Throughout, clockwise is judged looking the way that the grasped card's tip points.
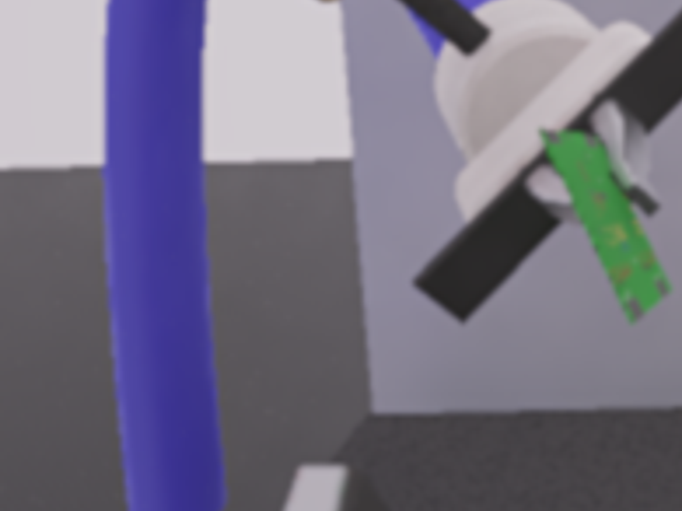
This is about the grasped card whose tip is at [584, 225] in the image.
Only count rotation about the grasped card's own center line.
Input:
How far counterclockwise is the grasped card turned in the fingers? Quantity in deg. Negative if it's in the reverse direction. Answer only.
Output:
+19
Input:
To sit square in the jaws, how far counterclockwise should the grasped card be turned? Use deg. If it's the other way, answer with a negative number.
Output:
-19
